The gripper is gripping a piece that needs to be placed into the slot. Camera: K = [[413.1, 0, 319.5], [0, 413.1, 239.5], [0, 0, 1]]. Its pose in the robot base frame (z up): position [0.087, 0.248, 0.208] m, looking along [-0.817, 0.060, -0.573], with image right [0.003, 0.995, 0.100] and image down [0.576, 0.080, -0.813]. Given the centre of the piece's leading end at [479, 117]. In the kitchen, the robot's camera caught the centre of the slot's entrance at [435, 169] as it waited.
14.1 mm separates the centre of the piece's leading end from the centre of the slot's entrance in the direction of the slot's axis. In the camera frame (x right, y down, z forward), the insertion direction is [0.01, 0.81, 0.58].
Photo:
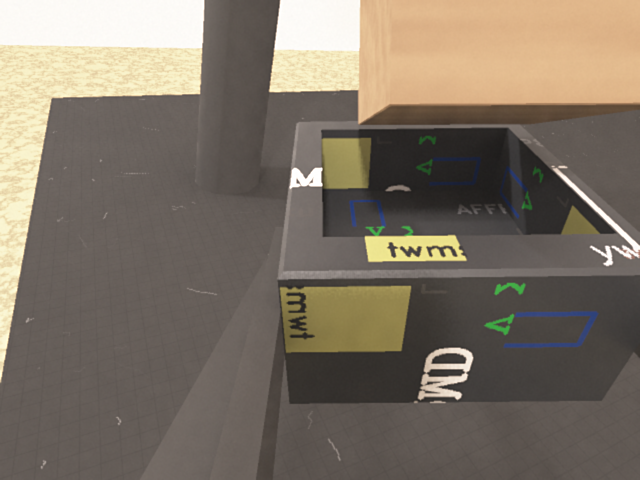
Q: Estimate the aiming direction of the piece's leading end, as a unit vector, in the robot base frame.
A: [0.40, 0.10, -0.91]
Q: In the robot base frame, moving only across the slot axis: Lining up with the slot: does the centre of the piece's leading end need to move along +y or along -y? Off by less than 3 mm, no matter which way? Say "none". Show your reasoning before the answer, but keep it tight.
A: Move right ≈ -8.0 mm, along [0.33, 0.94, 0.10]
Move farther from the camera ≈ -2.5 mm, along [-0.94, 0.32, 0.04]
y: -8.0 × 0.94 + -2.5 × 0.32 = -8.3 mm
=> -y
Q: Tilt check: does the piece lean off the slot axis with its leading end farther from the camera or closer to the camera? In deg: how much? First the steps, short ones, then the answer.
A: If it were straight, the piece would be seen about 72° from end-on
It's seen about 94° from end-on
Its back end leans 94 - 72 = 22° farther from the camera, so its leading end points closer to the camera
=> closer, 22°
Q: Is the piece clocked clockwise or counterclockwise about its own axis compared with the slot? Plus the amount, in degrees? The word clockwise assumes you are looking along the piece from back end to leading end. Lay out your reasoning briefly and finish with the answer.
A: Across its leading end, its midline runs from [369, 117] to [587, 116]
Matched to the slot, that would run from [369, 118] to [588, 116]
So it's rolled about 1° counterclockwise
=> counterclockwise, 1°
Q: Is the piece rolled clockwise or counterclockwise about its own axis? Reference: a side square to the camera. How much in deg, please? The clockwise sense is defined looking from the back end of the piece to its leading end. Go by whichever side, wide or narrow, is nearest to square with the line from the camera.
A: counterclockwise, 21°
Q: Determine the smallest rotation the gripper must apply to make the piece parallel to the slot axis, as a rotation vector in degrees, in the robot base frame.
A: [0, 24, 3]
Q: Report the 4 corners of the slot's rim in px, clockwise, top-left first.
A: [321, 129], [507, 127], [617, 233], [322, 237]
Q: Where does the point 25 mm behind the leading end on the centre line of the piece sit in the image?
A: [486, 5]
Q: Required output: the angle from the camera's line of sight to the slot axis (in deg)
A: 65°
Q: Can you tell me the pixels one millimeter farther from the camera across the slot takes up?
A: 1.7
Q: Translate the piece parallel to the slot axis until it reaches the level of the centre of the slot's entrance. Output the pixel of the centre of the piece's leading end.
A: [467, 169]
